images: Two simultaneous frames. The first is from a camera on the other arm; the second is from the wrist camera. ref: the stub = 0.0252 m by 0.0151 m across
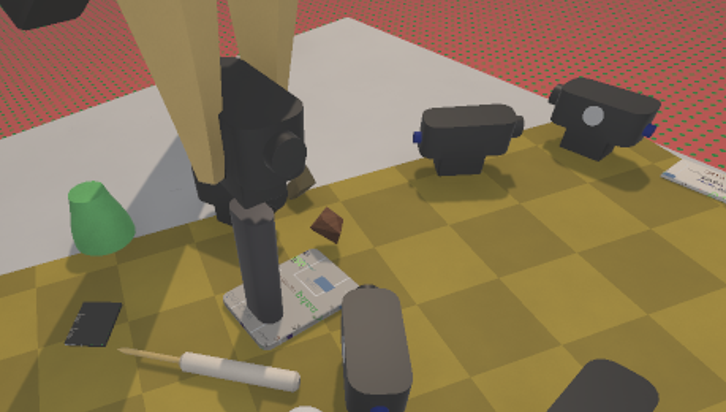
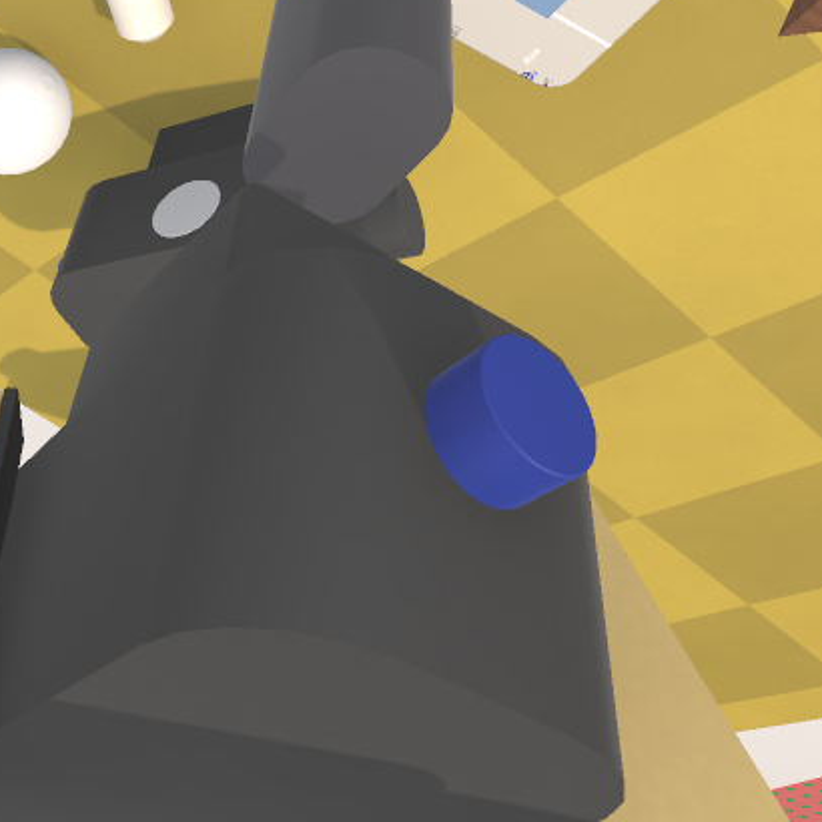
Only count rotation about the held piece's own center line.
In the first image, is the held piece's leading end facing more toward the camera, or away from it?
away
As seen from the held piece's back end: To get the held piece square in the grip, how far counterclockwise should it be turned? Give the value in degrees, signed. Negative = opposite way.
+30
